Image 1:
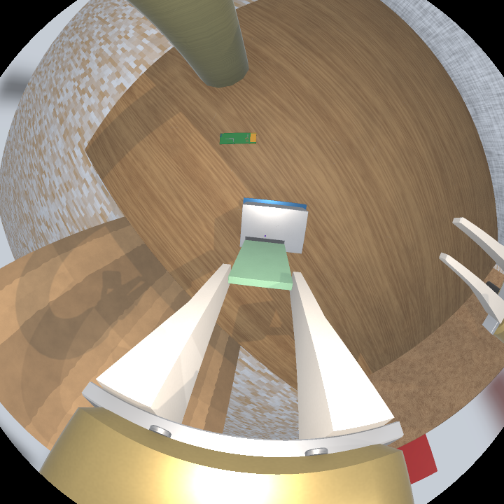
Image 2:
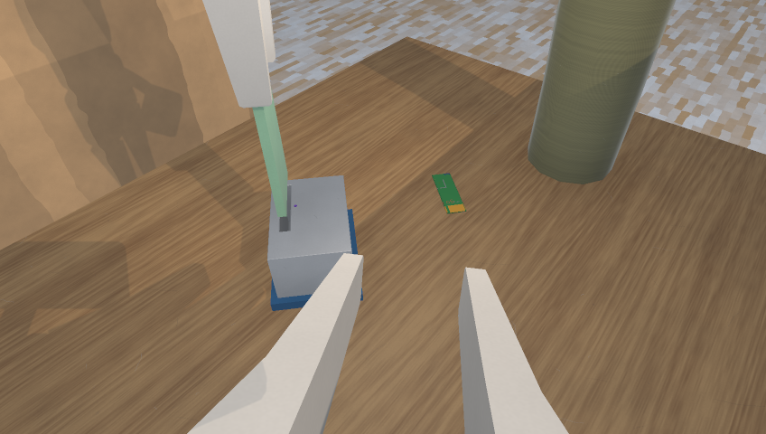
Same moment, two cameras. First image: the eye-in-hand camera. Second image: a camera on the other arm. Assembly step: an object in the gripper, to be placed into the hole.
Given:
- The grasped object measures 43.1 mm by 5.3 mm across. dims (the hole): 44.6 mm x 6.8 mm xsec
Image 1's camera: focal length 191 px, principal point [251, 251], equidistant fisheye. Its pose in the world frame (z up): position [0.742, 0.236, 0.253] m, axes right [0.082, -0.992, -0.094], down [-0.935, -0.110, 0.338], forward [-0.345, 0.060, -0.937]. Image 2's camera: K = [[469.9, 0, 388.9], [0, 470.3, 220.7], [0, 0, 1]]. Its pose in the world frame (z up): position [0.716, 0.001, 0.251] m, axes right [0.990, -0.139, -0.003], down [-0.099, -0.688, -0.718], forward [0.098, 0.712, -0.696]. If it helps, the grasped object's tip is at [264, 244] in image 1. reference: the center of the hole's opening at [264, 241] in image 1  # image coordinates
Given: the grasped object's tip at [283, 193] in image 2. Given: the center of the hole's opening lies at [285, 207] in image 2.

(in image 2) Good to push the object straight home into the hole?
Yes. It's lined up and straight, so push it straight in.
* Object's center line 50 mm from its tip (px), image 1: [262, 262]
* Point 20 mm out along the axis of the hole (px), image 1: [264, 247]
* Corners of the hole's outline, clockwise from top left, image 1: [245, 236], [284, 240], [283, 246], [245, 242]
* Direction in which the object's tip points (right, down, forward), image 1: [0.09, -0.34, 0.94]
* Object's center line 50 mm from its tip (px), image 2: [268, 126]
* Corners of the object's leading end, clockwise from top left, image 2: [279, 173], [287, 172], [286, 216], [277, 217]
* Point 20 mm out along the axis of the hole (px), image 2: [280, 183]
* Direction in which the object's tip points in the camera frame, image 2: [0.00, 0.72, 0.70]
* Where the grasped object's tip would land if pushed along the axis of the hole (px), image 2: [285, 207]
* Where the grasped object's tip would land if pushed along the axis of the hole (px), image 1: [264, 241]
